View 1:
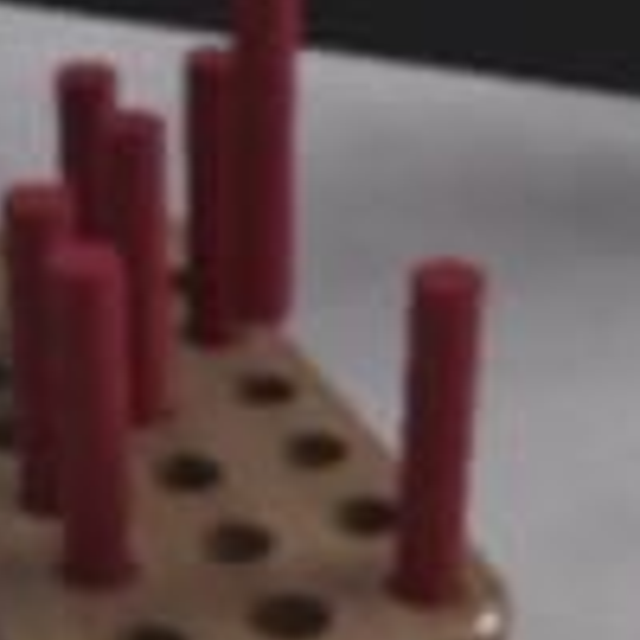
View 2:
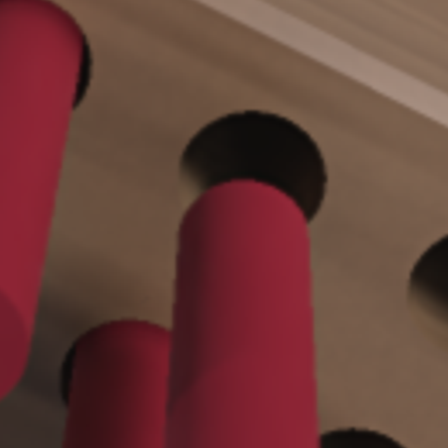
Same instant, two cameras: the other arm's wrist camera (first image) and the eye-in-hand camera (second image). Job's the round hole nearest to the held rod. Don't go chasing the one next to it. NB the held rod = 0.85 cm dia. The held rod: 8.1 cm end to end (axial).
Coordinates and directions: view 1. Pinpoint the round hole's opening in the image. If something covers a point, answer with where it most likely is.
(261, 390)
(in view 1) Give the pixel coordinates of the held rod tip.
(261, 313)
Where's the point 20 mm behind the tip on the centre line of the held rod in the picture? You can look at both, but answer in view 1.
(262, 174)
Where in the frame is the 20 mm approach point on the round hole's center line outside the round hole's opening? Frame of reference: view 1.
(262, 257)
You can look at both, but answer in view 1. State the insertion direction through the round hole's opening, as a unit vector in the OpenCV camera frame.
[-0.03, 0.79, 0.62]
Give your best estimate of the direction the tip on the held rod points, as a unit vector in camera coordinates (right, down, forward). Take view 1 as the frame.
[-0.02, 0.79, 0.61]
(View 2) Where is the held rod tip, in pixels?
(243, 240)
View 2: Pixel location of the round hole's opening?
(251, 179)
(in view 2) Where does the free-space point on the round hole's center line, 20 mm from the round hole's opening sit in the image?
(252, 309)
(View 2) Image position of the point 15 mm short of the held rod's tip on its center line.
(242, 348)
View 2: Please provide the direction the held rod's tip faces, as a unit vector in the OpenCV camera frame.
[0.09, -0.39, 0.92]
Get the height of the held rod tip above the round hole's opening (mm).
11
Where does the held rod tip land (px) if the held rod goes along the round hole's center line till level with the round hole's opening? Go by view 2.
(243, 171)
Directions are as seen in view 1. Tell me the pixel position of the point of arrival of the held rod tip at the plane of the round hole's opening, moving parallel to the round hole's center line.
(261, 387)
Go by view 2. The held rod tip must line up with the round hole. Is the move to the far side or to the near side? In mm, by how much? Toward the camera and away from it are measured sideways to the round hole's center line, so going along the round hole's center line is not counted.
1 mm to the far side
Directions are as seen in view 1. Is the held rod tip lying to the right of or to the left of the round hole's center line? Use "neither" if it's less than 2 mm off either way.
neither
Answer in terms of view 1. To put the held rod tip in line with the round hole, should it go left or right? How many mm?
0 mm
